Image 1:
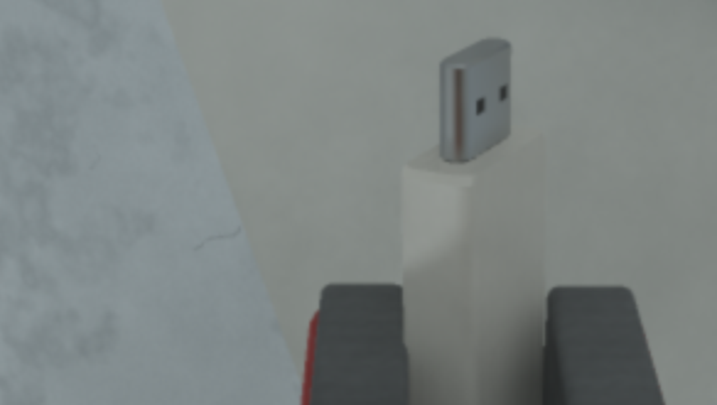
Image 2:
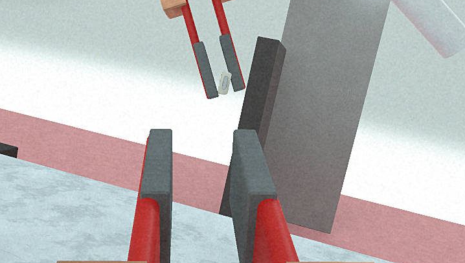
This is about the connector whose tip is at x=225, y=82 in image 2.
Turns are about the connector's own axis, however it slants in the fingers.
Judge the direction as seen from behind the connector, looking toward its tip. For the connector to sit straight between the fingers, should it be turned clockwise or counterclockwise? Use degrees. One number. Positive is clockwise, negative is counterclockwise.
28
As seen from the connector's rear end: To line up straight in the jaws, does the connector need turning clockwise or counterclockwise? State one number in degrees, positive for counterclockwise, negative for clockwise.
-28
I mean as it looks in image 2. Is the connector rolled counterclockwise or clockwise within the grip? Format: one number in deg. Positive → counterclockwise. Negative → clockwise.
-28
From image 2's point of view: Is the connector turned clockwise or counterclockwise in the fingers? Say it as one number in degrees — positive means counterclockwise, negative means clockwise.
-28
